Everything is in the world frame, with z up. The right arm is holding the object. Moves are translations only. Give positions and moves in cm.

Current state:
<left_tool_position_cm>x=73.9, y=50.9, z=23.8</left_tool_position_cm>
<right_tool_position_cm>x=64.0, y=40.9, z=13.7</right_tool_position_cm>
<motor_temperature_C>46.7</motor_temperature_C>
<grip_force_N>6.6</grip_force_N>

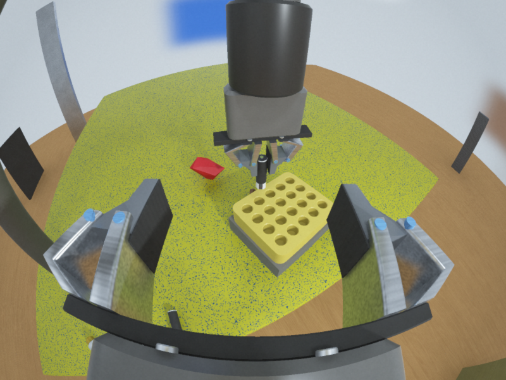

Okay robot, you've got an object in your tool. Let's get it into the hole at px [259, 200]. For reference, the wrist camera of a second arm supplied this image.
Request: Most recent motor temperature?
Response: 46.7 C
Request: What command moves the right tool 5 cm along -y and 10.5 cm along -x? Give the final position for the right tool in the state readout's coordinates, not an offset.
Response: x=53.5, y=35.9, z=13.7
